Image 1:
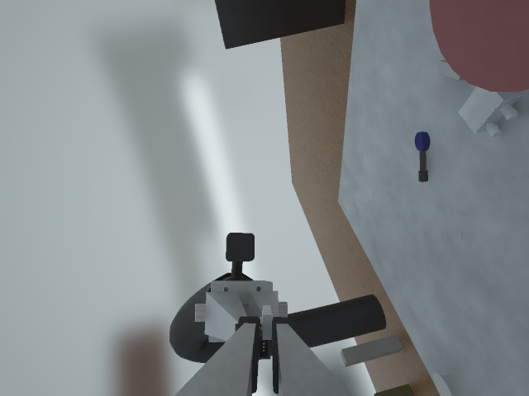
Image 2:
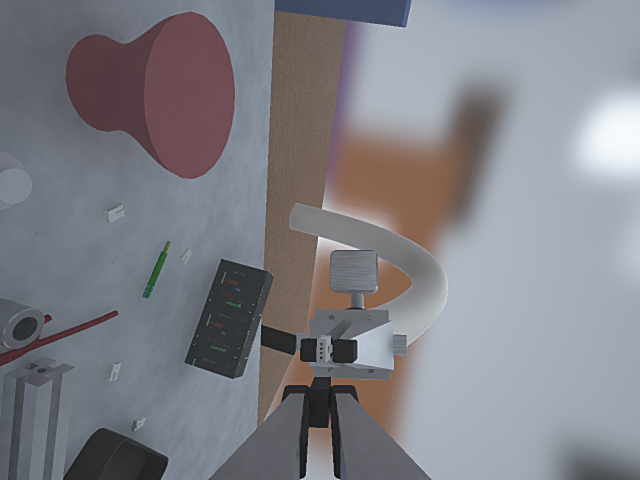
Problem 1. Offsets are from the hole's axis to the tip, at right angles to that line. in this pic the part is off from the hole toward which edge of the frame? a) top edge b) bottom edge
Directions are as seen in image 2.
a
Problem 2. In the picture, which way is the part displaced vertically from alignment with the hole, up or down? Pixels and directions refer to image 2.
Up
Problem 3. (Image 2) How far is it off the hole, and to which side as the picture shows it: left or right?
0.8 mm to the left
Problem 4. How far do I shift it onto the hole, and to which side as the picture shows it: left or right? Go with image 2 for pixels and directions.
0.8 mm to the right
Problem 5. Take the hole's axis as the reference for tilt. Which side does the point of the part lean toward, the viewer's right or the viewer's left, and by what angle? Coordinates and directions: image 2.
The viewer's left, 4°
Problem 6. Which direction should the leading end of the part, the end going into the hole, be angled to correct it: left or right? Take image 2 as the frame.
right
